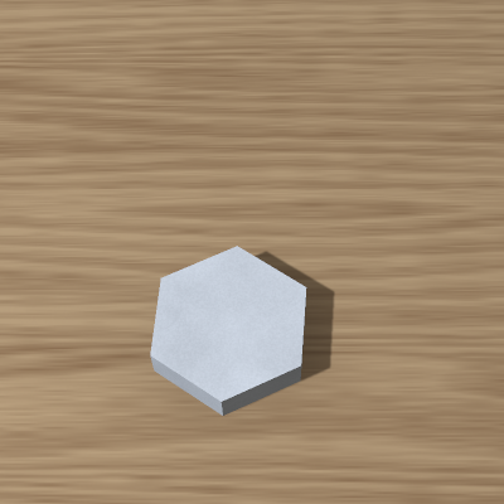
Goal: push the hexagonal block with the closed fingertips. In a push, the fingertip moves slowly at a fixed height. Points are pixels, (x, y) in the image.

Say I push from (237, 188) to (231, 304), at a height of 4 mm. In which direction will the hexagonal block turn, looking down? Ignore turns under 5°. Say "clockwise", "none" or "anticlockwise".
none

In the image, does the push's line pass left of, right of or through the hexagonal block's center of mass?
Through it
